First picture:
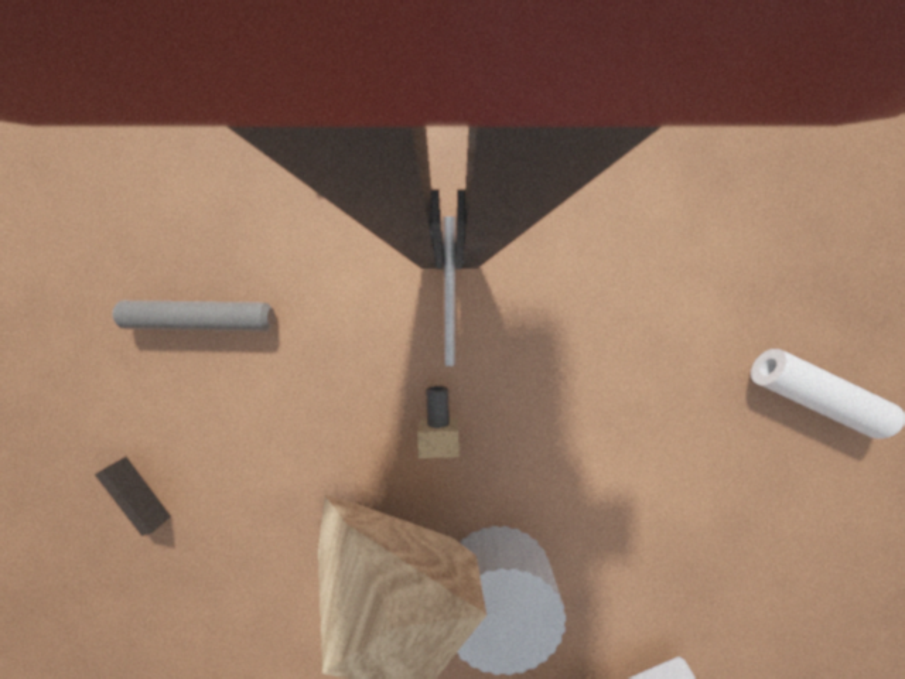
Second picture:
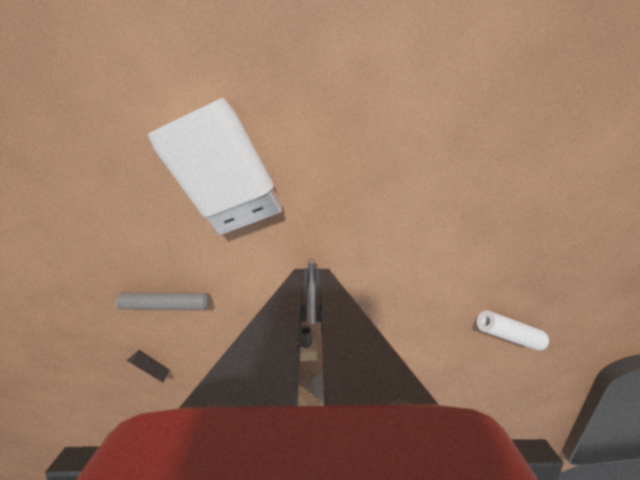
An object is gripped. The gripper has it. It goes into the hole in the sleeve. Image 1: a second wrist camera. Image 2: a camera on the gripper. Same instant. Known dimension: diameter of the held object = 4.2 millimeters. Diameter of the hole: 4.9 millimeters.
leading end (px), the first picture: (449, 364)
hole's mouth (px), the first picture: (437, 388)
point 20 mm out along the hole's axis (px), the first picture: (434, 330)
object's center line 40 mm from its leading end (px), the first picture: (449, 244)
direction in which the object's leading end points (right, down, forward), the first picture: [0.00, 0.98, 0.18]
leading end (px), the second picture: (311, 321)
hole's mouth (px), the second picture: (305, 330)
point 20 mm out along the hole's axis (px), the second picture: (303, 308)
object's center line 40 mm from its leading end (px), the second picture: (311, 272)
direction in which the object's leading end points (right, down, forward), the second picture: [-0.01, 0.81, 0.59]
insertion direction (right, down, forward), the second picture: [0.02, 0.82, 0.57]
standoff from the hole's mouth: 8.3 mm
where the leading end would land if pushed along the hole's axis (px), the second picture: (312, 330)
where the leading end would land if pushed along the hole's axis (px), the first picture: (450, 387)
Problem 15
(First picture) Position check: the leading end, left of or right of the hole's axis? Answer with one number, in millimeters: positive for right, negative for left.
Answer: 4.5
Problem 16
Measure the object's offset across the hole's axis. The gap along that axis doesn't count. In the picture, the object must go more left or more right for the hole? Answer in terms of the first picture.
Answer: More left
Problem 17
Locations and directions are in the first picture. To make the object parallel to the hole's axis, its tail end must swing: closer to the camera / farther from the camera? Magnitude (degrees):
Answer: farther, 1 deg
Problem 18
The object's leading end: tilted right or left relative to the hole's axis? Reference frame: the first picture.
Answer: left
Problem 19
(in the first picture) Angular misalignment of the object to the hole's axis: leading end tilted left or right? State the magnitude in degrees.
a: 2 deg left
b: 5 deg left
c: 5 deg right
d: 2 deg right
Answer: a
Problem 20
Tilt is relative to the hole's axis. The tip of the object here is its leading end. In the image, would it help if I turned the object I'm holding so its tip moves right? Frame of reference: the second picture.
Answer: Yes
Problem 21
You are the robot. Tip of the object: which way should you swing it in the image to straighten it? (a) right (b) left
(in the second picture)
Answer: a
